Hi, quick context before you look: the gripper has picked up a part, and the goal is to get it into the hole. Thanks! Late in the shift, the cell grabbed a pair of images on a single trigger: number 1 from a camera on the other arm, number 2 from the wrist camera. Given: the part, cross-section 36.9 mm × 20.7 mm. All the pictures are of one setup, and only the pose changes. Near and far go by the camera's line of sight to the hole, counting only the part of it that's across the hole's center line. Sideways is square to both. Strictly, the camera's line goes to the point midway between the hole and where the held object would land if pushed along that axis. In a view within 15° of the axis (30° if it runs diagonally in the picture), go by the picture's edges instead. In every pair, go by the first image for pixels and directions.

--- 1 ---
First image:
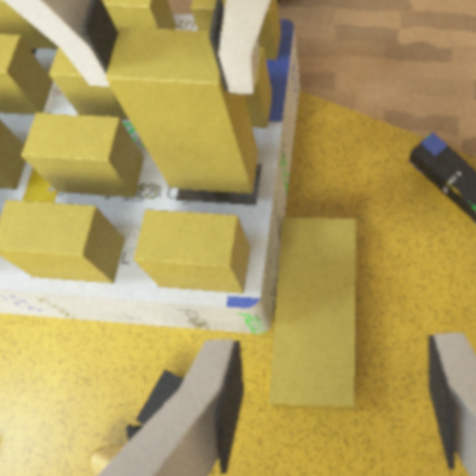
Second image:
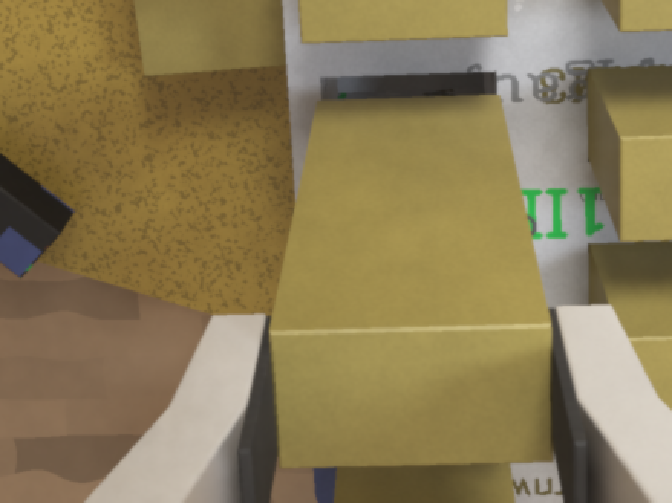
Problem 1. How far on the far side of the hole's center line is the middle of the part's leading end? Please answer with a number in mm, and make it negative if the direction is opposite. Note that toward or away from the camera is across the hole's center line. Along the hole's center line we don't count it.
0.0
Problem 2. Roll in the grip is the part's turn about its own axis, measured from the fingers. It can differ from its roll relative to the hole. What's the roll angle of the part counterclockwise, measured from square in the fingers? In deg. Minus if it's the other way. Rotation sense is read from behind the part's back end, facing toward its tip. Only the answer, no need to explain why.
0
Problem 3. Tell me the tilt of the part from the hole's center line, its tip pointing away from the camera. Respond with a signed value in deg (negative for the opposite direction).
0
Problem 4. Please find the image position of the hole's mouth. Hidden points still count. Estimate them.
(219, 181)
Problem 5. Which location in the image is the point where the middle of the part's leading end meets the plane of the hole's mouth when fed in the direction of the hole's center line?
(219, 181)

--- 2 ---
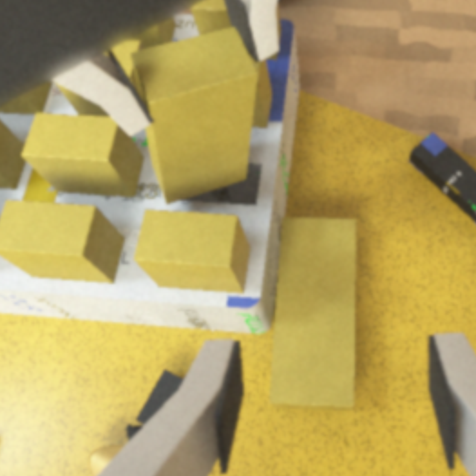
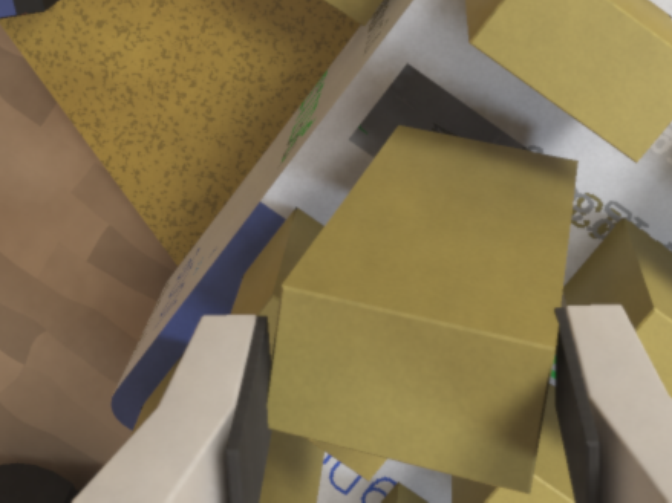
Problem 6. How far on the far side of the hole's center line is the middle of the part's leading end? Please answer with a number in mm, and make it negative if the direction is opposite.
3.7
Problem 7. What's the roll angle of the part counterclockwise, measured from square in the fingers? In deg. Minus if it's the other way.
-11
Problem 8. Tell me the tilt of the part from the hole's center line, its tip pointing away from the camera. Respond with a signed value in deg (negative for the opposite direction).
5
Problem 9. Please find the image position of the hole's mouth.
(219, 181)
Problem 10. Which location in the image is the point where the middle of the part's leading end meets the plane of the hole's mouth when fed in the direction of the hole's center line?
(203, 181)

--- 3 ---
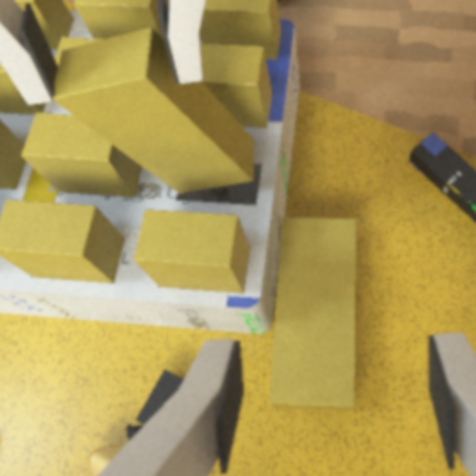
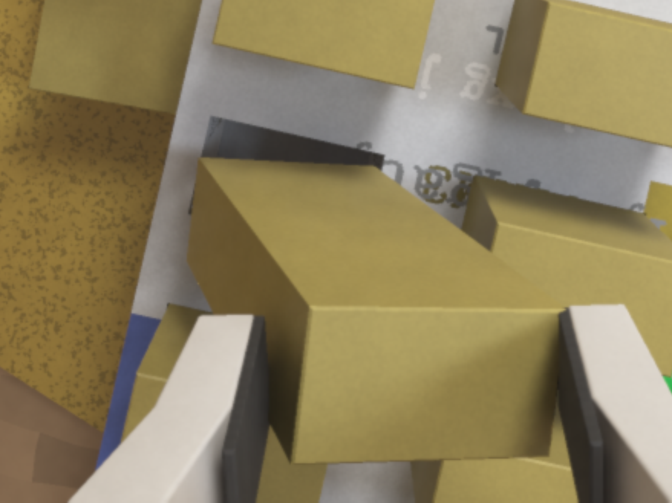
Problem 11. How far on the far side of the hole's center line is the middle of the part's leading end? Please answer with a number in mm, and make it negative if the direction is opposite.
3.5
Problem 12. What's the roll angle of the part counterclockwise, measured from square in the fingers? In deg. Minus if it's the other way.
-10
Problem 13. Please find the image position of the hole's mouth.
(219, 181)
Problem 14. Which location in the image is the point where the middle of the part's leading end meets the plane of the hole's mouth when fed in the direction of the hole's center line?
(219, 174)

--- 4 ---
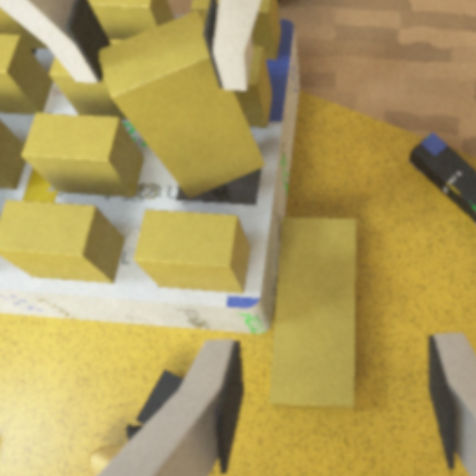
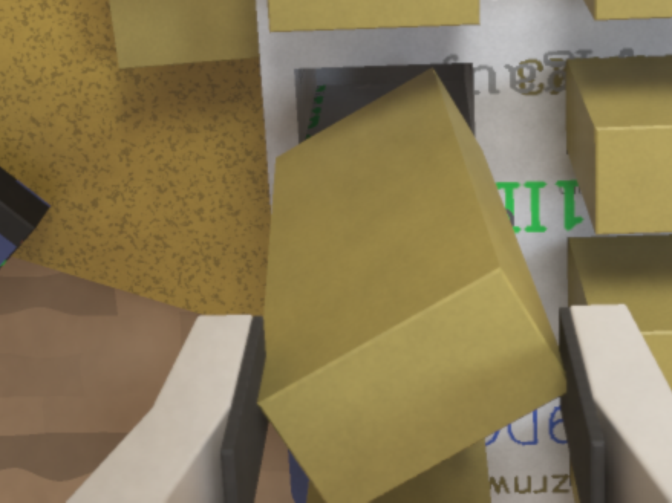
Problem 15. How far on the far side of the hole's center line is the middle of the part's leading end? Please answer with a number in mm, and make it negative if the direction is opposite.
3.7
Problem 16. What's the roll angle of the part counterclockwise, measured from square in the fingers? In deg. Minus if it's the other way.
28
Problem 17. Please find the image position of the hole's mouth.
(219, 181)
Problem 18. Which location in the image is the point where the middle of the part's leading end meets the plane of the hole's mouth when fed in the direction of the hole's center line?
(223, 172)

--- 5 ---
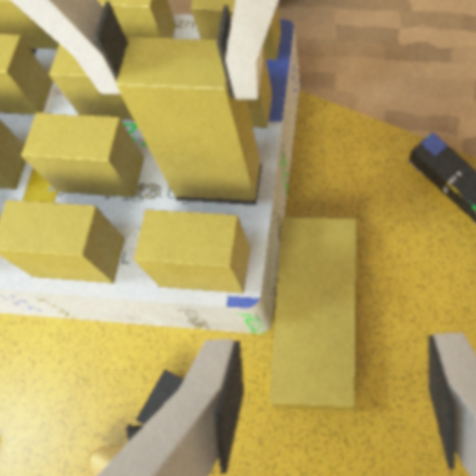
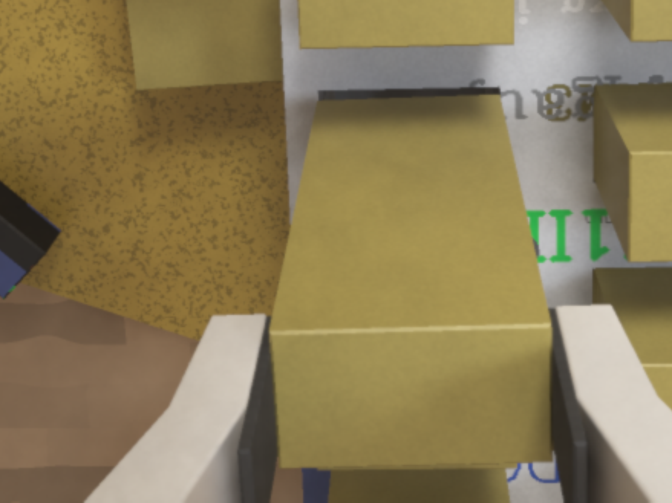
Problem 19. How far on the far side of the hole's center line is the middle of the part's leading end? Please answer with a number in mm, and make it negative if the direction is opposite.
-0.1
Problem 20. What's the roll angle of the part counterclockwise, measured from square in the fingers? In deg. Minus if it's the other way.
0
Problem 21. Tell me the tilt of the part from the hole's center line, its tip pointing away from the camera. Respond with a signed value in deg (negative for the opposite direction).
-2
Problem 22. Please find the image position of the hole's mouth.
(219, 181)
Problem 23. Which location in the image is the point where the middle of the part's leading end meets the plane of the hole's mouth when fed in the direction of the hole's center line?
(219, 182)
